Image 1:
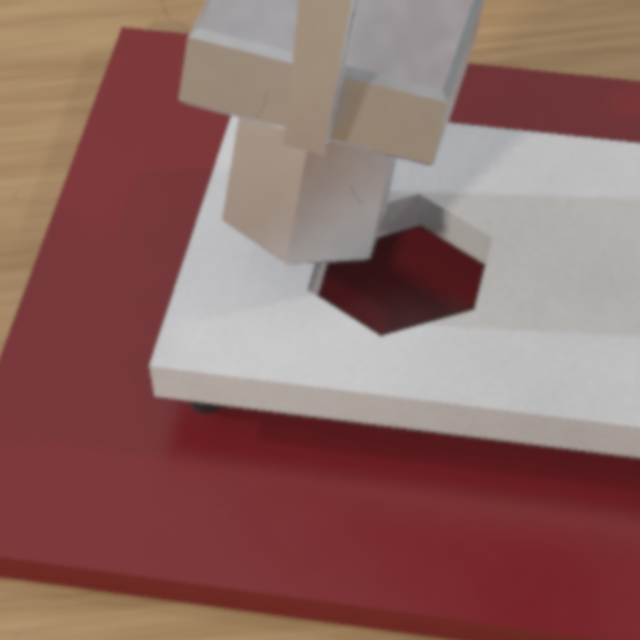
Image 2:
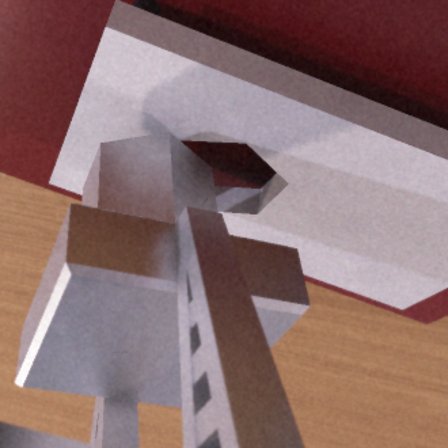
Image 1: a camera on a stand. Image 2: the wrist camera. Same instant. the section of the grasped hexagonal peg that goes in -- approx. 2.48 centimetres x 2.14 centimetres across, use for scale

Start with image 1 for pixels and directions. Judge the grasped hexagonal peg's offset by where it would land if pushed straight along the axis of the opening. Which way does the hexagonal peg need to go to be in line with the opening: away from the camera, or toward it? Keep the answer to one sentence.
It needs to go toward the camera.

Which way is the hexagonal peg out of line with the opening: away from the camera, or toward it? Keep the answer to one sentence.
It is out of line away from the camera.

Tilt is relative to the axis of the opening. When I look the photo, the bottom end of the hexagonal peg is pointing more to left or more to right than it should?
left

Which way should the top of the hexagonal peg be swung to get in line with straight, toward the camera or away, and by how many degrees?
Toward the camera, 10°

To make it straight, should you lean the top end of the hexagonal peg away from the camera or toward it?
toward

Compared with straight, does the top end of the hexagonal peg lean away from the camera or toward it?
away

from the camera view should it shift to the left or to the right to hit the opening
to the right

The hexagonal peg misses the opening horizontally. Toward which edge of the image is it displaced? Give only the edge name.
left

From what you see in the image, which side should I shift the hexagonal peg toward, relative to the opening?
The right
